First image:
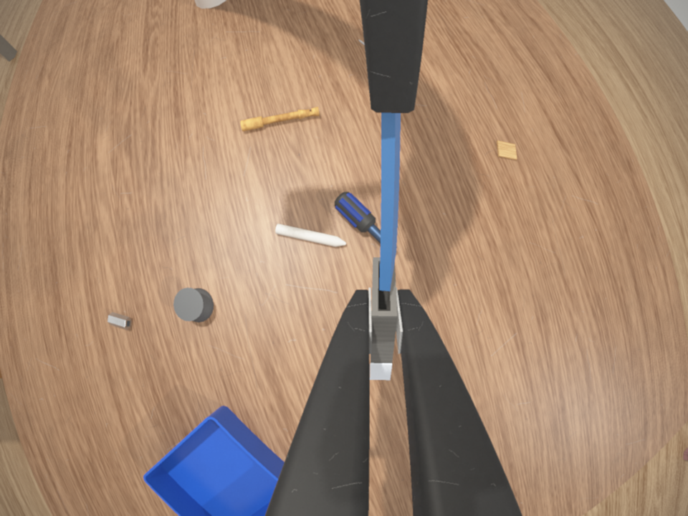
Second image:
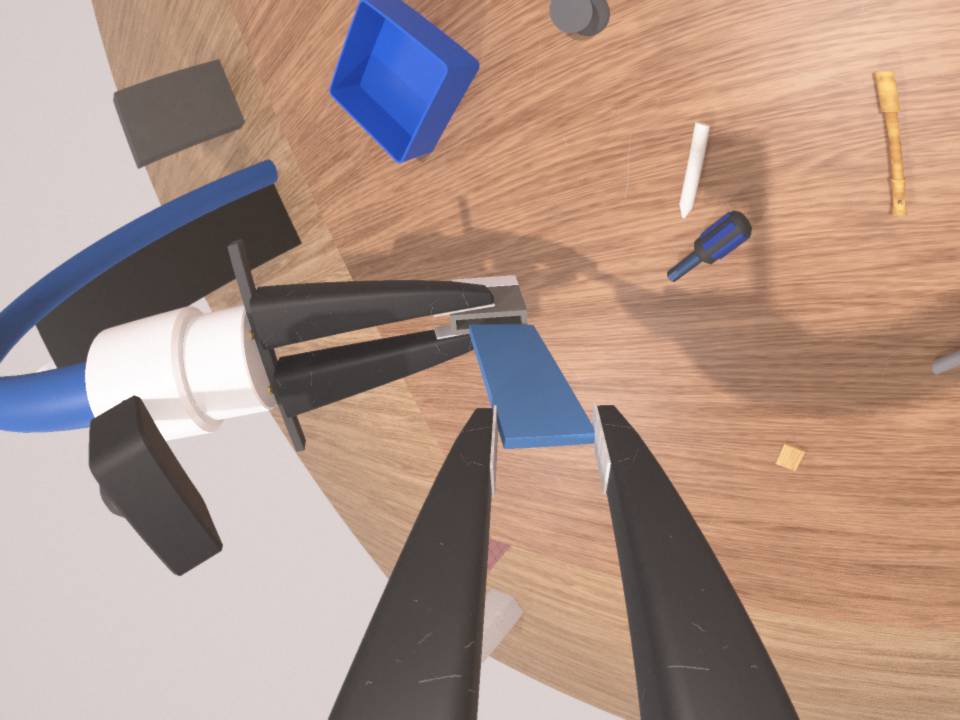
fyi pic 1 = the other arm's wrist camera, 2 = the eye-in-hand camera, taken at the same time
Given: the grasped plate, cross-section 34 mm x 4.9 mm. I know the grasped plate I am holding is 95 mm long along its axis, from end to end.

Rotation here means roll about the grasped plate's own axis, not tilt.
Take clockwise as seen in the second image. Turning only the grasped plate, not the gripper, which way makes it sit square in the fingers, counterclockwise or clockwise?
counterclockwise
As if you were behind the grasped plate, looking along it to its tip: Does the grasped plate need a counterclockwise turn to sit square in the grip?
yes
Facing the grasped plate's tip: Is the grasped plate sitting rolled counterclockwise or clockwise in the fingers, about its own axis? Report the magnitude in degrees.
counterclockwise, 7°
